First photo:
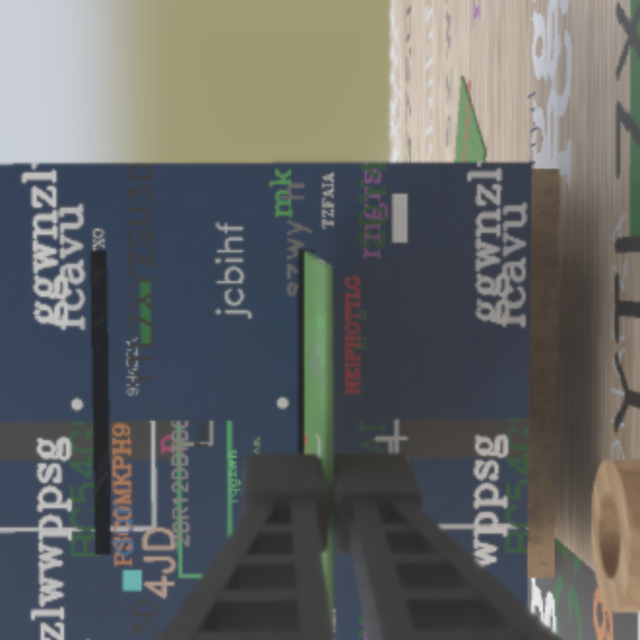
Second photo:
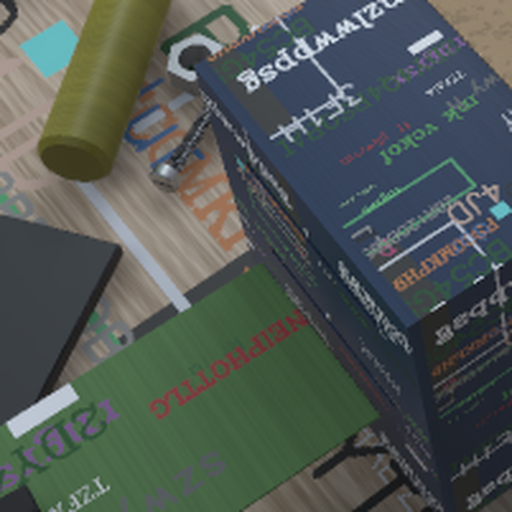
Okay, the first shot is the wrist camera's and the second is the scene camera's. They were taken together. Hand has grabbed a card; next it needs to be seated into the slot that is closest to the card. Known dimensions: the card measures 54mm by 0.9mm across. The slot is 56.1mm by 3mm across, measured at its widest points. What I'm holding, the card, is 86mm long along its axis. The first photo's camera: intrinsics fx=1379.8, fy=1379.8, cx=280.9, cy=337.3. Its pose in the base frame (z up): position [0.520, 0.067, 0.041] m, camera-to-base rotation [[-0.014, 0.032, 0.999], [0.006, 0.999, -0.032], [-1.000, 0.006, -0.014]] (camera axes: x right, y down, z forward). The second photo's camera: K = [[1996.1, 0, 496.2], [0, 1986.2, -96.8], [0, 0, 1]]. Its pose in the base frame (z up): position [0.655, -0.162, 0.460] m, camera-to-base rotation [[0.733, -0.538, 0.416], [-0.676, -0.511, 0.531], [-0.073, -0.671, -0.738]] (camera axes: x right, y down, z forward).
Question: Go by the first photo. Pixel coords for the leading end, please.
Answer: (306, 401)
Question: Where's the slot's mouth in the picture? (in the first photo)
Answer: (306, 402)
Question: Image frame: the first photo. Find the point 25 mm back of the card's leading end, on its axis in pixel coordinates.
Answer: (311, 421)
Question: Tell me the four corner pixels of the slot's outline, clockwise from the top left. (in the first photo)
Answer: (297, 249), (314, 249), (314, 553), (298, 553)
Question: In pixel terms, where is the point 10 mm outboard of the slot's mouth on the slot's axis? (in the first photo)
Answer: (308, 410)
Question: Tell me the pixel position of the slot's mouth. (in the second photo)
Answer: (331, 325)
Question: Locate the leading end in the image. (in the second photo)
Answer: (319, 336)
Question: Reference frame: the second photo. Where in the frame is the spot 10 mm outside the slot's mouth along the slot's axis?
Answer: (297, 348)
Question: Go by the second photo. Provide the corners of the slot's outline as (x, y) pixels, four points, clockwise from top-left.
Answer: (270, 245), (395, 404), (396, 410), (272, 252)
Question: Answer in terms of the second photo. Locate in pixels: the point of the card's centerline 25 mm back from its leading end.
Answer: (232, 394)
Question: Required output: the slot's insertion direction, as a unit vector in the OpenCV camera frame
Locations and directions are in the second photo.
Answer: [0.81, -0.48, 0.35]
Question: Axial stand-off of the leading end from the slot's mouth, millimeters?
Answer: 4.0 mm
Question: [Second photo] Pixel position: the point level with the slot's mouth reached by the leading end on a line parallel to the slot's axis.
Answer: (333, 327)
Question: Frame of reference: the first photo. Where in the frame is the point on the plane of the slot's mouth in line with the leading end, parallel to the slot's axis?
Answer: (306, 398)
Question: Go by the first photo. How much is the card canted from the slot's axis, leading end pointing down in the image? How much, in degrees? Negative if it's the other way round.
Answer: 0
